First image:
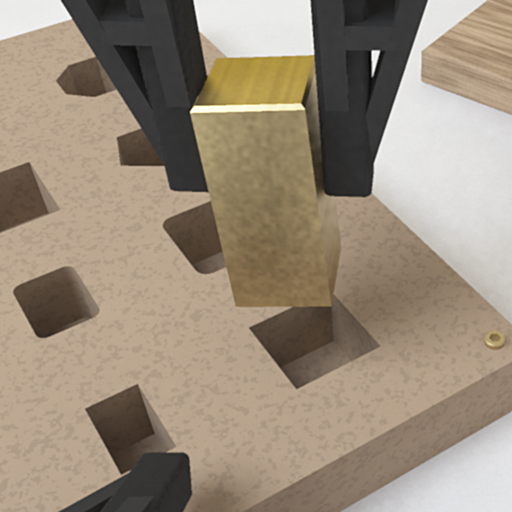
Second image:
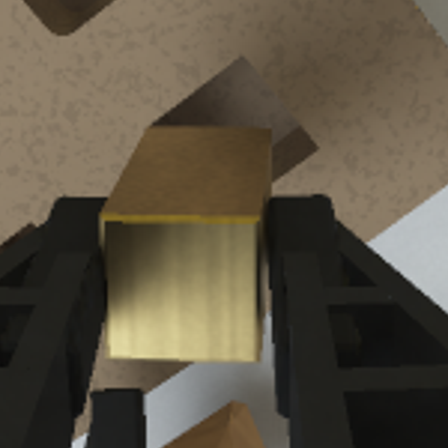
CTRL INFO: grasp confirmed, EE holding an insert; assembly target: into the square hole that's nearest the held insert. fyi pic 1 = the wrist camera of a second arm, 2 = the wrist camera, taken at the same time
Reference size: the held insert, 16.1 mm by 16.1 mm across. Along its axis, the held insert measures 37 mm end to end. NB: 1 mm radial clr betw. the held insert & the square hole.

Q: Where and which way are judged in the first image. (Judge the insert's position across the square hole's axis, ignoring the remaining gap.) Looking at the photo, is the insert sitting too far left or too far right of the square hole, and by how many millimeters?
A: Too far left, 3.0 mm

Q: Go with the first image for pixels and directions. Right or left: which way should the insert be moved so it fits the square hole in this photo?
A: right

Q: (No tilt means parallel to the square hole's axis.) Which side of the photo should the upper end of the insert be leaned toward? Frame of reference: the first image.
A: The right.

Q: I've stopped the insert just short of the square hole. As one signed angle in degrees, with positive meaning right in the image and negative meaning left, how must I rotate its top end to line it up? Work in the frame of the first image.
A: 2.3°

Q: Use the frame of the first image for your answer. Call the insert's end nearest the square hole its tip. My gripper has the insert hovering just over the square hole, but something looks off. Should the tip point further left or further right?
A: Further left.

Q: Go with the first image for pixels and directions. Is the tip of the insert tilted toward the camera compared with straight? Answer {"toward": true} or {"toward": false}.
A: {"toward": true}
